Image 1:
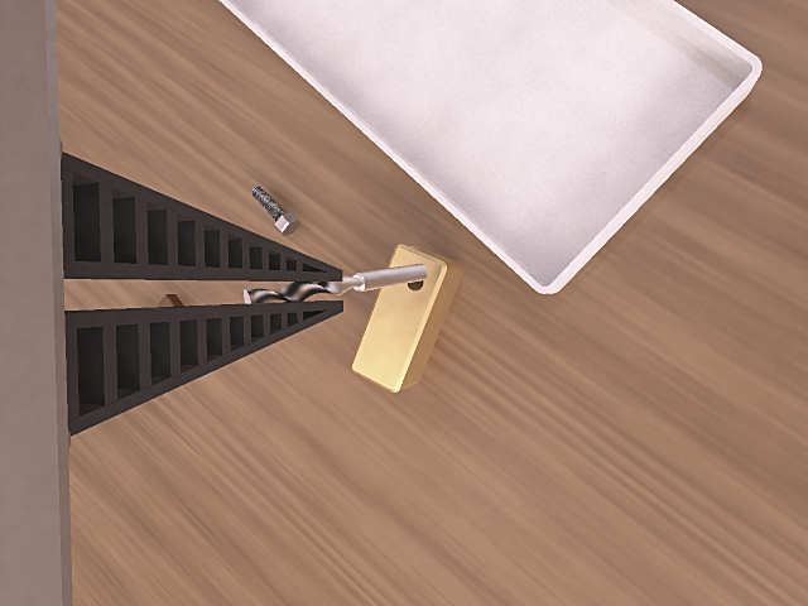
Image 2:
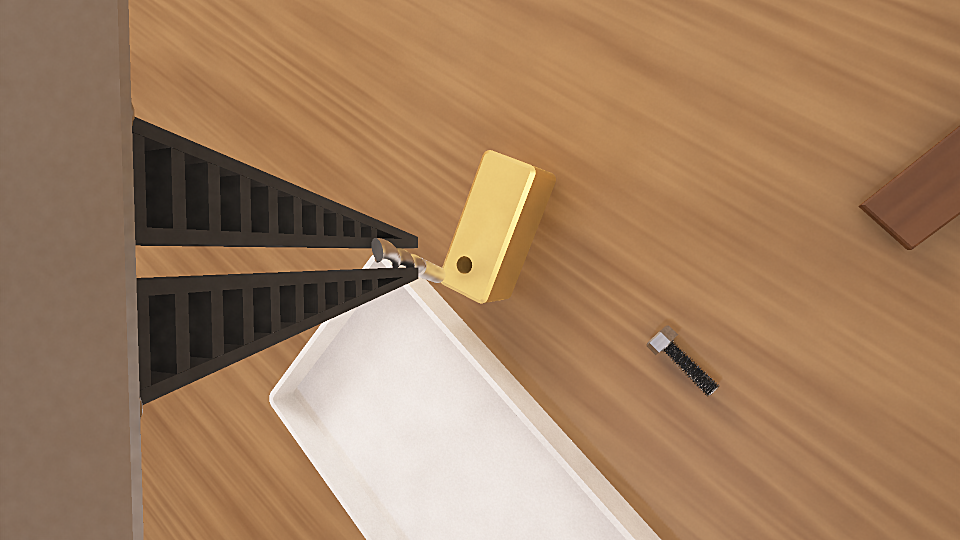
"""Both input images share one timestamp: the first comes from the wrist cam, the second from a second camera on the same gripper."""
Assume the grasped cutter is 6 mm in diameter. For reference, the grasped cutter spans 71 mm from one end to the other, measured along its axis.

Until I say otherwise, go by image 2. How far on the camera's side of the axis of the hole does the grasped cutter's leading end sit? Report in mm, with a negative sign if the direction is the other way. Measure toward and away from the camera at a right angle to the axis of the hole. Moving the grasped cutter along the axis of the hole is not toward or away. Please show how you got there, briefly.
Image 2: leading end at (437,274), hole at (464,265)
Image 1: leading end at (422,271), hole at (415,282)
Let g be the gap along the axis, d the offset away from image 2's camera, and s the offset downward in image 2
s ≈ 3.1 mm
In image 2 it looks 9.8 mm out along the axis: 0.47 g + 0.88 d - 0.01 s = 9.8
In image 1 it looks -2.3 mm out along the axis: 0.36 g - 0.93 d + 0.08 s = -2.3
Solving: g = 9.2 mm, d = 6.3 mm
So: -6.3
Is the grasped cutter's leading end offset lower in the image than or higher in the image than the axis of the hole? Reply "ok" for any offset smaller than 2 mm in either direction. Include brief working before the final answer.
Leading end at (437,274), hole at (464,265)
Gap along the axis ≈ 9.1 mm
Pushed straight in, it lands at (450,274)
Its miss has a component of 8.3 px down in the image
Scale that way ≈ 2.66 px/mm
Offset = 8.3 / 2.66 = 3.1 mm
So: Lower
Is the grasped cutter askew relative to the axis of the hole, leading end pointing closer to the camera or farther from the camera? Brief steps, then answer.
Leading end at (437,274)
50 mm back along its center line: (400,259)
If it were straight, that would be at (347,280)
The difference has a component of 47.6 px closer to the camera
At about 2.88 px/mm, that's 47.6 / 2.88 = 16.5 mm
Its tail end leans asin(16.5 / 50) = 19° that way, so its leading end points farther from the camera
So: Farther
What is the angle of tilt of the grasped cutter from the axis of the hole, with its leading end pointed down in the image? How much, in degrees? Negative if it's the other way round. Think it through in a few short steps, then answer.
Leading end at (437,274)
50 mm back along its center line: (400,259)
If it were straight, that would be at (347,280)
The difference has a component of 18.5 px up in the image
At about 3.56 px/mm, that's 18.5 / 3.56 = 5.2 mm
Its tail end leans asin(5.2 / 50) = 6° that way, so its leading end points down in the image
So: 6
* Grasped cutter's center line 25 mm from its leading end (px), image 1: (372,280)
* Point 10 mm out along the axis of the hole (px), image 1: (404,281)
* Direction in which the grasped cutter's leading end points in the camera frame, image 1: [0.66, -0.15, 0.74]
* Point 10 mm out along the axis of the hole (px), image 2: (451,265)
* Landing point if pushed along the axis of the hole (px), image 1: (430,272)
